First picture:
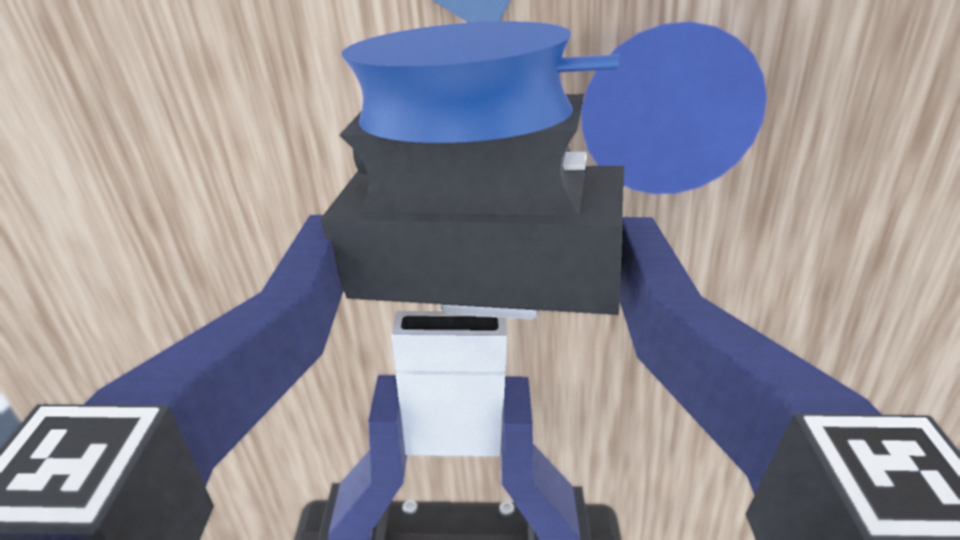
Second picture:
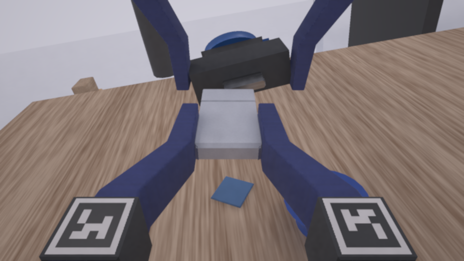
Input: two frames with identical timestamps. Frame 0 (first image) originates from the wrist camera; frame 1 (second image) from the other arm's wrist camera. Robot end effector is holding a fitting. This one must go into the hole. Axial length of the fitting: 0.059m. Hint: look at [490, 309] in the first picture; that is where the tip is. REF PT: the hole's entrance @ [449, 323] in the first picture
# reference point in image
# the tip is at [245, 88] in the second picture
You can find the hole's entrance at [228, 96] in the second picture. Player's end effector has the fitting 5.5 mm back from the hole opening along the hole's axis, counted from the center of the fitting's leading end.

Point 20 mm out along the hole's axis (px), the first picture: [447, 251]
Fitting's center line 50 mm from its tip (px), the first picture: [459, 92]
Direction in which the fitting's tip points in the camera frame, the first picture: [0.12, 0.80, 0.59]
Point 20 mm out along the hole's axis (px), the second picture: [228, 79]
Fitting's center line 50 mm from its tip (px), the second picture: [232, 52]
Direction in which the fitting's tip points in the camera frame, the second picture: [0.12, 0.59, -0.80]
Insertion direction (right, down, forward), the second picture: [0.00, 0.57, -0.82]
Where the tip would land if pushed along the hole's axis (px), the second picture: [246, 93]
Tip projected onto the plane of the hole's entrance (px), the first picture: [489, 328]
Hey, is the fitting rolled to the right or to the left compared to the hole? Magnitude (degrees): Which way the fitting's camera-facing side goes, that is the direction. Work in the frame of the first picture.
Left, 12 degrees
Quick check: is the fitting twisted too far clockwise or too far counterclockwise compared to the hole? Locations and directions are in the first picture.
clockwise
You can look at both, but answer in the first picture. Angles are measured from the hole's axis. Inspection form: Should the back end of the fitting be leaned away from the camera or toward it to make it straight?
The back end should be leaned 2° away from the camera.
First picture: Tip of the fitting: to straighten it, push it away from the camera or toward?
Toward
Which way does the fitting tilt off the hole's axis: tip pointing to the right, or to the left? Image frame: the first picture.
Right
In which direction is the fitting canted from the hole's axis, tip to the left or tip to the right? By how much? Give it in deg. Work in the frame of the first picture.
Right, 7 degrees
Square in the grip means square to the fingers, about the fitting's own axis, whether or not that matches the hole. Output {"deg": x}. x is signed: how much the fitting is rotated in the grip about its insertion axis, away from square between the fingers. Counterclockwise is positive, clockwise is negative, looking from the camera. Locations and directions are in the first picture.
{"deg": -12}
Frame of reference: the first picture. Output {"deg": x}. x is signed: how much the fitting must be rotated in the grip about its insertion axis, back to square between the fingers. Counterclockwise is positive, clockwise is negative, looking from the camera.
{"deg": 12}
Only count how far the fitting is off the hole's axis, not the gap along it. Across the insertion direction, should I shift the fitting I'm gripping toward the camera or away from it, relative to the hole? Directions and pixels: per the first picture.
I should shift it away from the camera.
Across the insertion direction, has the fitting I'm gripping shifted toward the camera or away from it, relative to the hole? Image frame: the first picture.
It has shifted toward the camera.
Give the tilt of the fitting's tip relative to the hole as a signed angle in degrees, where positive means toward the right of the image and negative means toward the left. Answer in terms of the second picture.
+7°
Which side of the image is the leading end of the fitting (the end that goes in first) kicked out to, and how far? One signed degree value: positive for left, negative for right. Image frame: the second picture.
-7°
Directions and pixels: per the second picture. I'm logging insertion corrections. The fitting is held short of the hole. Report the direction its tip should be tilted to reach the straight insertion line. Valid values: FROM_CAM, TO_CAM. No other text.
TO_CAM
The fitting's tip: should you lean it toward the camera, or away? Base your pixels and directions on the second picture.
toward
